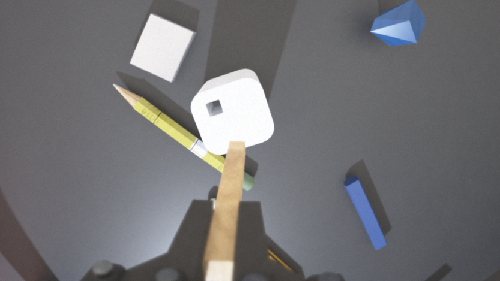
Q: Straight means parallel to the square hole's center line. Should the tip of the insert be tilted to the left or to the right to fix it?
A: The tip should be tilted to the left.
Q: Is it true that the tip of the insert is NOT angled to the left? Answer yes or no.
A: yes
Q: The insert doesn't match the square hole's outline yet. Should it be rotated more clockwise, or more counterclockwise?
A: It should be rotated more counterclockwise.
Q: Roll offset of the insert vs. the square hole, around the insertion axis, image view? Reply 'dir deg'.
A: cw 18
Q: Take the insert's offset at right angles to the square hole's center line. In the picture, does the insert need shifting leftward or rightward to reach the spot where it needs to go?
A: It needs shifting leftward.
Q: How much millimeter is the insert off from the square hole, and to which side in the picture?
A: 15 mm to the right
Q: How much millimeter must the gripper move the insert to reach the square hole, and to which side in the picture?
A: 15 mm to the left
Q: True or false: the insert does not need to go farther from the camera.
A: True
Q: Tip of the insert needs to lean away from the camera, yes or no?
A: Yes
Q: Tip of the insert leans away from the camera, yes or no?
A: No
